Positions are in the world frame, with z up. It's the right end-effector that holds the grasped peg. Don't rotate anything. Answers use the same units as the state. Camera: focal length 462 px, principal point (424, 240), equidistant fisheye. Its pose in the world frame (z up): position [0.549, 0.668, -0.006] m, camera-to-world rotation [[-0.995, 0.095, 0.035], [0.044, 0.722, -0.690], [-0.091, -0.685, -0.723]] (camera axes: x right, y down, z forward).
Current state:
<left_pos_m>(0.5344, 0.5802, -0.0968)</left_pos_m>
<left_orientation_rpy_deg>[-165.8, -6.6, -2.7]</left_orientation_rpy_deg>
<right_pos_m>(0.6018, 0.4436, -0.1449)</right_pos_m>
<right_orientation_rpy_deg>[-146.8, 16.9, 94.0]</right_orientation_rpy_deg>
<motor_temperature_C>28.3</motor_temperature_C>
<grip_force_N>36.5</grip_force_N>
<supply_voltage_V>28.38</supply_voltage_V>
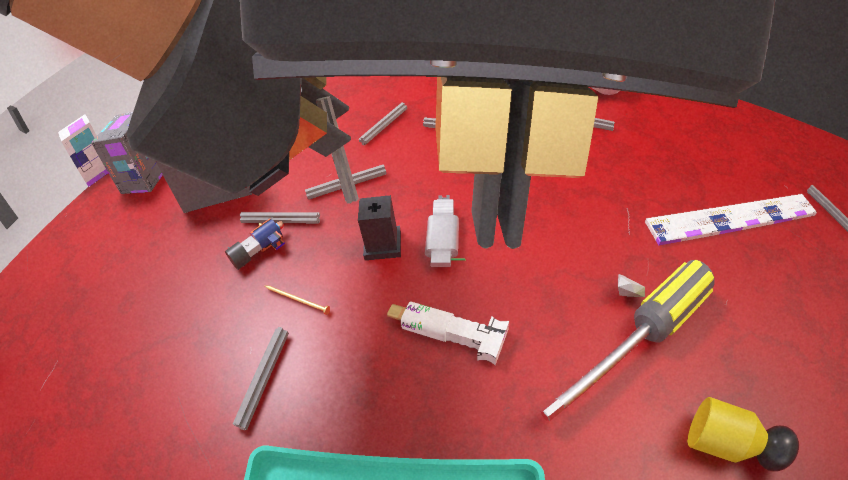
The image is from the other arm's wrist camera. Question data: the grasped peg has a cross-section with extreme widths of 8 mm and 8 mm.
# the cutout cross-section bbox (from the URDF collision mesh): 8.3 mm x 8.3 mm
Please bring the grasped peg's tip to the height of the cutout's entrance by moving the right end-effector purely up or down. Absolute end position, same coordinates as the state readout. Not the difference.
(0.6018, 0.4436, -0.1545)
